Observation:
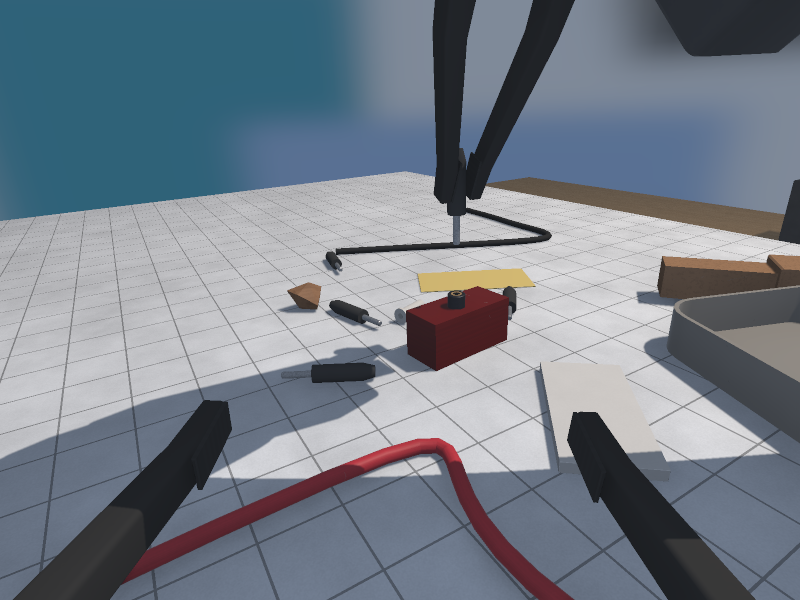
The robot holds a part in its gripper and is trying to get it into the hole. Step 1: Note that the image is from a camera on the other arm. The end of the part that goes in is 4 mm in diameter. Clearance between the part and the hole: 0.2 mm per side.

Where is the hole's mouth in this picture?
(456, 293)
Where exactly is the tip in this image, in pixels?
(456, 244)
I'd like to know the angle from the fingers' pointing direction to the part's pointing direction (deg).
24
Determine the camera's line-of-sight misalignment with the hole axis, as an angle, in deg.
68
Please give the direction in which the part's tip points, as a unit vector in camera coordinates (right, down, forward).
[0.04, 0.92, 0.38]
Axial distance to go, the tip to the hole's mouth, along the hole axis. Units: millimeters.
31.0 mm
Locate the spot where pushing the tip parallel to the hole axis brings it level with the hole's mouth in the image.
(456, 293)
